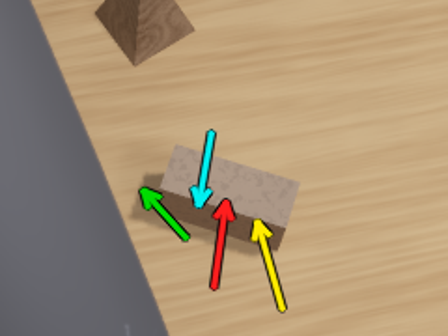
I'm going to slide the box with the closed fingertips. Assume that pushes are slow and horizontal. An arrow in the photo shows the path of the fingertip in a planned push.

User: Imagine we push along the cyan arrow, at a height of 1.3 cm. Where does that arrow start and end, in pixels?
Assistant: From [211, 132] to [198, 204]

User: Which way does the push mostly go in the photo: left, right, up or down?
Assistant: down

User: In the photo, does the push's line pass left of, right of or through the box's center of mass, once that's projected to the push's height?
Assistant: Left of it

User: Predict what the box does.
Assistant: It slides, and turns counterclockwise by about 35° (seen from above).
